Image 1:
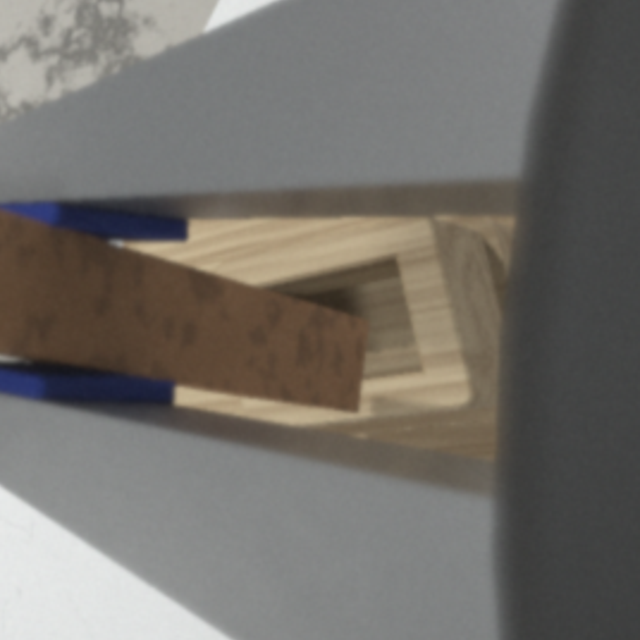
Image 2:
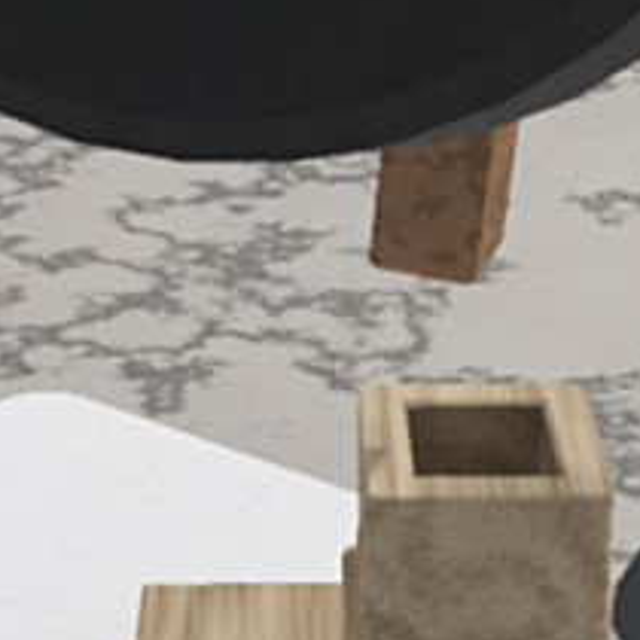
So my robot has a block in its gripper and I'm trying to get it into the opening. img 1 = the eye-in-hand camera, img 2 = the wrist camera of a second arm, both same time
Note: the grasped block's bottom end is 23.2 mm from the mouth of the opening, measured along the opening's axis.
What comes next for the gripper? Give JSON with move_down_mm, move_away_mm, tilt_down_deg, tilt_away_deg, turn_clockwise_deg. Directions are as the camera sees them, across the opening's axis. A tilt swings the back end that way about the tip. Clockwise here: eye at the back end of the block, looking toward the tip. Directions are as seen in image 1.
{"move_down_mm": -4.8, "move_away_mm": 5.2, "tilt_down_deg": 5, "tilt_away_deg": -3, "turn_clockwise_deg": -16}
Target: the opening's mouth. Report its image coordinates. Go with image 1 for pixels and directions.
(332, 327)
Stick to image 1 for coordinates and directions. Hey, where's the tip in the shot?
(303, 360)
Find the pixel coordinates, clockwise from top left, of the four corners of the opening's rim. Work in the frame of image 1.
(253, 288), (394, 257), (421, 371), (274, 392)
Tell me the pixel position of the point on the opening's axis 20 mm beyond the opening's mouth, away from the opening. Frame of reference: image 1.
(274, 323)
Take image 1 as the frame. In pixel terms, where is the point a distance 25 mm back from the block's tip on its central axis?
(204, 338)
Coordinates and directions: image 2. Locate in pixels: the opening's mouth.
(480, 436)
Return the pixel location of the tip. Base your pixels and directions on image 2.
(436, 258)
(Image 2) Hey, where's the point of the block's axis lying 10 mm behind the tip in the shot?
(447, 170)
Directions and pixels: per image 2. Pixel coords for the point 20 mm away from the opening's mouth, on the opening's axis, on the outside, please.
(486, 273)
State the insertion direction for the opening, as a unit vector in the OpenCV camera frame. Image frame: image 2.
[-0.02, 0.90, 0.44]
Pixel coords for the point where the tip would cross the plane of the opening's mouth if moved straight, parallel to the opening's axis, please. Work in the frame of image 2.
(432, 451)
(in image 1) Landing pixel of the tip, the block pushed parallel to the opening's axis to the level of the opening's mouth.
(369, 362)
